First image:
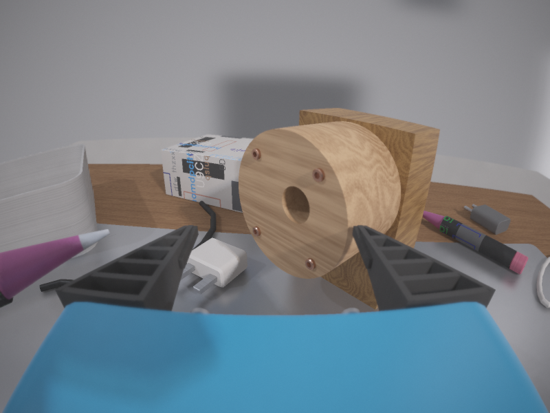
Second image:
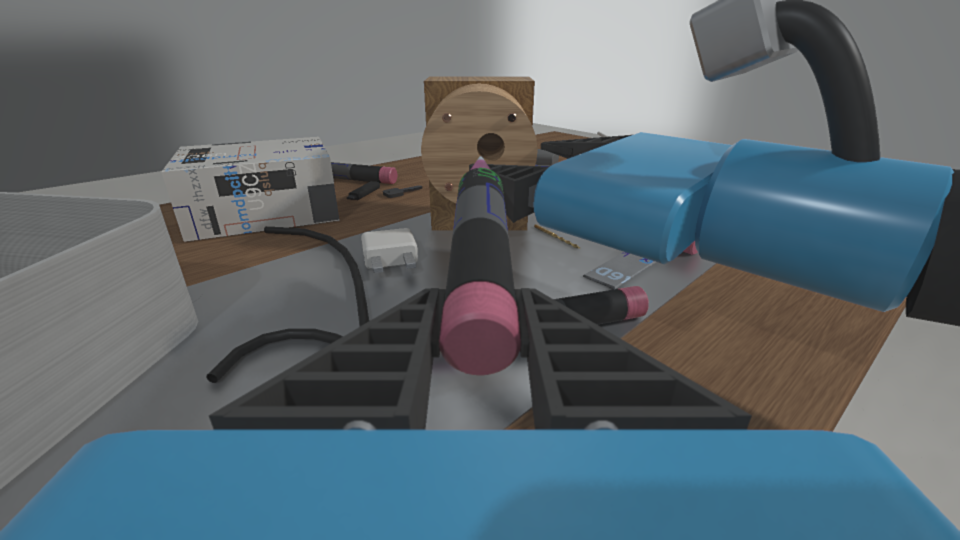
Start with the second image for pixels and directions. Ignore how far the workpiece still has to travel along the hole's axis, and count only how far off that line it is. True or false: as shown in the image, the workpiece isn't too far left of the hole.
False

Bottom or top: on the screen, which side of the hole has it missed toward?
top

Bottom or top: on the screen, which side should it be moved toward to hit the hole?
bottom

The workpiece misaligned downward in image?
No

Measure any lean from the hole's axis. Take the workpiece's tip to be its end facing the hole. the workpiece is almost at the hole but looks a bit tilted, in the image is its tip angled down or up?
its tip is angled up.

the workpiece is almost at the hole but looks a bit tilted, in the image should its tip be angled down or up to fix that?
its tip should be angled down.

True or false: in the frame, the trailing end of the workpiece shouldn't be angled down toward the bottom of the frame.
True
